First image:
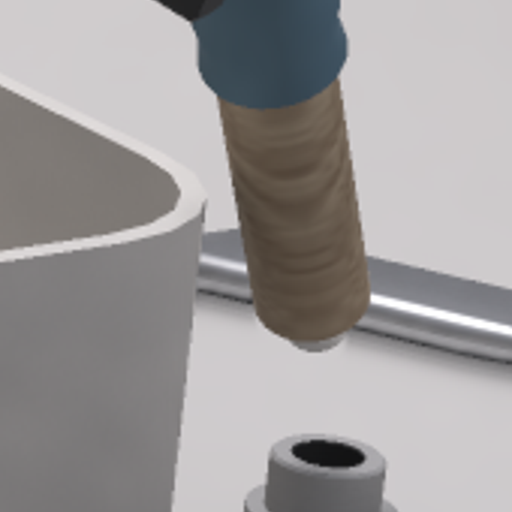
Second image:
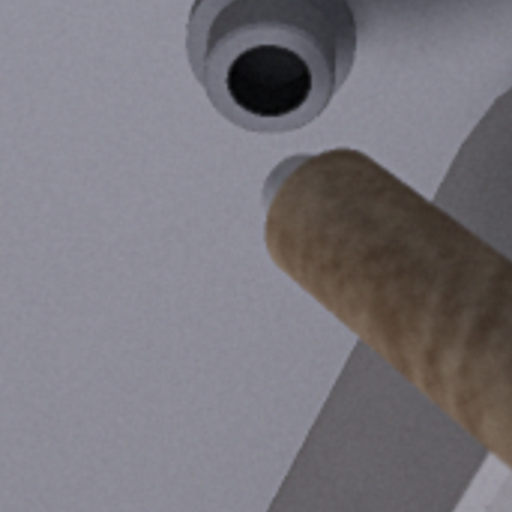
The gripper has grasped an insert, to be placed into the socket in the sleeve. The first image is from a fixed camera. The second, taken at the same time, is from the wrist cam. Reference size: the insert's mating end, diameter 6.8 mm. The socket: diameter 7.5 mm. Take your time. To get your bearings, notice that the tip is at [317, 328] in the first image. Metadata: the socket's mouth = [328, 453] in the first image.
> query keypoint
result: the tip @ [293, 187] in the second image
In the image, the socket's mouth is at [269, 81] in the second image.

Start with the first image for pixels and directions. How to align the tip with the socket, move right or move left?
Right
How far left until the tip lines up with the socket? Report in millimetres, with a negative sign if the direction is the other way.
-2.8
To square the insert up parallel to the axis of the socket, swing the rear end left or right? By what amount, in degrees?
10° right
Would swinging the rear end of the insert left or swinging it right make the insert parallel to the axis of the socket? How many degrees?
10° right
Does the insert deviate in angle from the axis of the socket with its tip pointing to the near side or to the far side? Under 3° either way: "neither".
Far side
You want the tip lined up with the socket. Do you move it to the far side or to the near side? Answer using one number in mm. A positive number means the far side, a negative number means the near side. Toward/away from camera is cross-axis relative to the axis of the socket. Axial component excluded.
1.4
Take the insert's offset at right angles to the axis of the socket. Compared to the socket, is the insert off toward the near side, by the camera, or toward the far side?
Toward the near side, 1.4 mm.
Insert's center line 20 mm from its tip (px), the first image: [297, 204]
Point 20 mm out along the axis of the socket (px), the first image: [350, 276]
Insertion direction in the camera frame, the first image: [-0.05, 0.93, 0.36]
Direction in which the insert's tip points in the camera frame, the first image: [0.23, 0.62, 0.75]
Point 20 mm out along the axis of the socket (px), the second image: [262, 209]
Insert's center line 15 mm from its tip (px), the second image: [391, 266]
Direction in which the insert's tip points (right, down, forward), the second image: [-0.57, -0.42, 0.71]
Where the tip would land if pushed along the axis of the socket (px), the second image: [296, 98]
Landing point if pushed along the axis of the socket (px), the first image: [301, 455]
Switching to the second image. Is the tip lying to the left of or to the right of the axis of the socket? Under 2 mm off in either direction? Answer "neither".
Right
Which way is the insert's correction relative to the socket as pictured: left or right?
Left
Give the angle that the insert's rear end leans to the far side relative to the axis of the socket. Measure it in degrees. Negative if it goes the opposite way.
-7
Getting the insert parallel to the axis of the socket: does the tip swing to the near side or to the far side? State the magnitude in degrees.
7° to the near side
